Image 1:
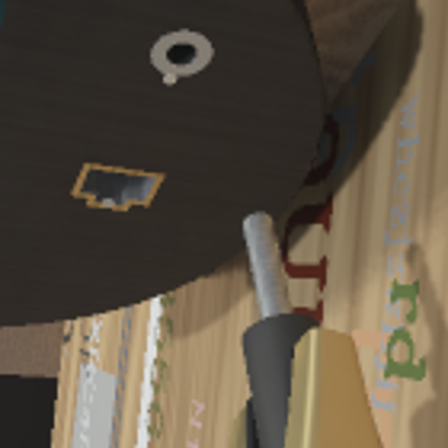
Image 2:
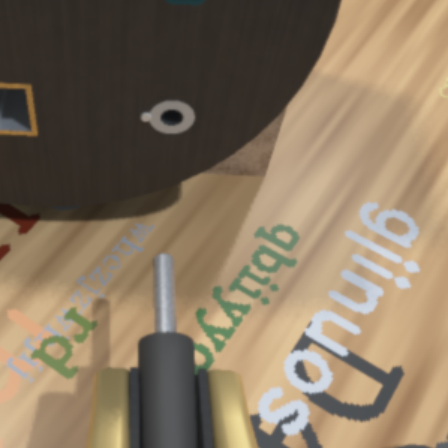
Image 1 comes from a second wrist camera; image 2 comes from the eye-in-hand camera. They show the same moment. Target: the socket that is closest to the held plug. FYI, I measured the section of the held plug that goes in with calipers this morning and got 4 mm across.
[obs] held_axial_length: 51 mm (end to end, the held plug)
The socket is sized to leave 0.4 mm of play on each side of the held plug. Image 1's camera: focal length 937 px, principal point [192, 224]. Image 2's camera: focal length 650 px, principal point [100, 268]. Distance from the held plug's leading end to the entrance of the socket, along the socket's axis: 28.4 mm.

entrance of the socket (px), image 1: [181, 53]
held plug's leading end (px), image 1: [257, 218]
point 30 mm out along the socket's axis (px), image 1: [203, 219]
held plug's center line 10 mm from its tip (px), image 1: [269, 280]
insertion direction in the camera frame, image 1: [-0.10, -0.82, 0.57]
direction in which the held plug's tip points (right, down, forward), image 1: [-0.12, -0.79, 0.60]
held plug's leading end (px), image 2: [163, 257]
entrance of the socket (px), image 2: [171, 117]
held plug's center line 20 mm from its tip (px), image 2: [166, 354]
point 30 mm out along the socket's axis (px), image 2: [168, 240]
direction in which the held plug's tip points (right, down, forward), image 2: [0.03, -0.85, 0.52]
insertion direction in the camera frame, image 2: [0.08, -0.85, 0.52]
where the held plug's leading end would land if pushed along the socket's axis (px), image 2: [166, 144]
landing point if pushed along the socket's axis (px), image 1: [230, 65]
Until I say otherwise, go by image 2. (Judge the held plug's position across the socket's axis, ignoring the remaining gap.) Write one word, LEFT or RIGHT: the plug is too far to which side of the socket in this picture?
LEFT
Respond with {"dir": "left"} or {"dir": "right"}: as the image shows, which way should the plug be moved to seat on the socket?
{"dir": "right"}
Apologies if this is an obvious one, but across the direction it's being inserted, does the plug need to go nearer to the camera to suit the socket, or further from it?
nearer
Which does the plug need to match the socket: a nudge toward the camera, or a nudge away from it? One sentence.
It needs a nudge toward the camera.
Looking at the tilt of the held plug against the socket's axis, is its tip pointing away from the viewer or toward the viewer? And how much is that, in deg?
0°
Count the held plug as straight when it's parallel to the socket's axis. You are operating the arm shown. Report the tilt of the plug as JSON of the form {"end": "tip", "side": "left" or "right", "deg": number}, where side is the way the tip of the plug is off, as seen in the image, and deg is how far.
{"end": "tip", "side": "left", "deg": 3}
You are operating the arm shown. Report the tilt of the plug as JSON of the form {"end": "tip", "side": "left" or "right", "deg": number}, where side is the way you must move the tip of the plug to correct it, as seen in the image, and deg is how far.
{"end": "tip", "side": "right", "deg": 3}
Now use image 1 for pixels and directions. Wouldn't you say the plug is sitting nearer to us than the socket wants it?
No
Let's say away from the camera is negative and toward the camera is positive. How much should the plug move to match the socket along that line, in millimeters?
+4.0 mm
